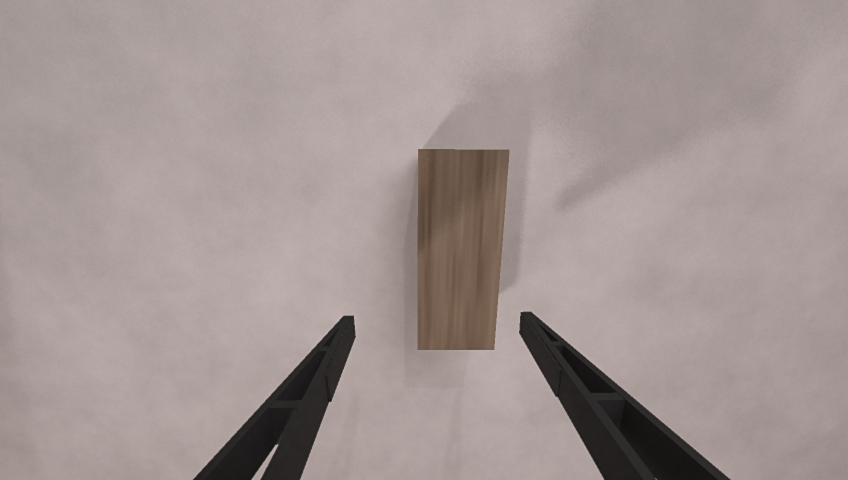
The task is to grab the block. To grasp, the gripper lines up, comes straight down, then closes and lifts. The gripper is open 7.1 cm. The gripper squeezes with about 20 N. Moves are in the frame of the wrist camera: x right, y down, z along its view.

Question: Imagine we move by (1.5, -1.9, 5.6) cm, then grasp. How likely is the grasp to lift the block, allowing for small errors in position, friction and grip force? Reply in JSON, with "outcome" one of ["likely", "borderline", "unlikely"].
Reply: {"outcome": "likely"}
